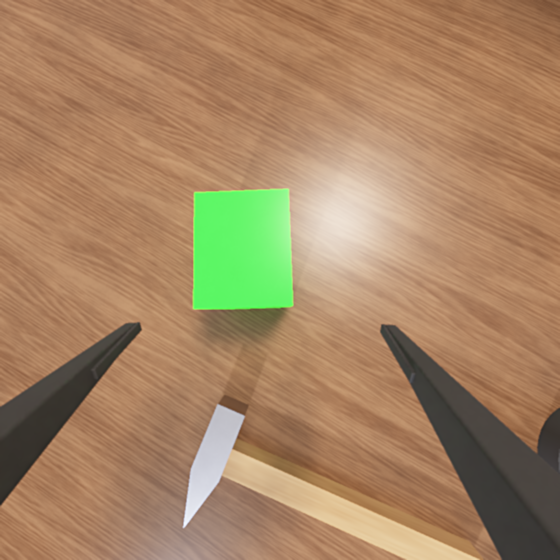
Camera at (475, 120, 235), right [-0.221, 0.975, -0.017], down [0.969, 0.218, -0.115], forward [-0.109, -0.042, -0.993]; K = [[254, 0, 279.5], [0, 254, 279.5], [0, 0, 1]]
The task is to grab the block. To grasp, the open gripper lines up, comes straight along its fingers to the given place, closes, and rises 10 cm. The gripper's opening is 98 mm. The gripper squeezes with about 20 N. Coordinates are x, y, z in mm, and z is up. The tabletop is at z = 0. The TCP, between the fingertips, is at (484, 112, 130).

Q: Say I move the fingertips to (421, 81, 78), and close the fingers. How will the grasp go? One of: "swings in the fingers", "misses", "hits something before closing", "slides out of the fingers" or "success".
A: success

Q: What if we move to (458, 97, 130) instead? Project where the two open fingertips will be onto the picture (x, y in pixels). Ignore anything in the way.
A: (124, 257) and (355, 258)

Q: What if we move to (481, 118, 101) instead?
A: (185, 318) and (372, 320)
